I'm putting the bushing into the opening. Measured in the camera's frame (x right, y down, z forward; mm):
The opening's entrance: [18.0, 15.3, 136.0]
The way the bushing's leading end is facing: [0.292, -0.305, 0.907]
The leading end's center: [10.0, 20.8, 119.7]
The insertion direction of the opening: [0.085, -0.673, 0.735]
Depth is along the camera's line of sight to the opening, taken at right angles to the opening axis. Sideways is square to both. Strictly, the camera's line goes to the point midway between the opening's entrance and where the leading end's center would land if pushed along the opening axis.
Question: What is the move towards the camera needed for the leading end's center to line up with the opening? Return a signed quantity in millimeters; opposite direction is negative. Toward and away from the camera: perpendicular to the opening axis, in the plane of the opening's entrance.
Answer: -7.5

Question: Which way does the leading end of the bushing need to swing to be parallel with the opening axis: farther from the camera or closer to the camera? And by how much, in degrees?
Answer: 24° closer

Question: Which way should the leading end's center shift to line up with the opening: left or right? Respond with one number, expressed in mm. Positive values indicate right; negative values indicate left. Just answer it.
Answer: 6.1

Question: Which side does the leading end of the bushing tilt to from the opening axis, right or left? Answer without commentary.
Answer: Right
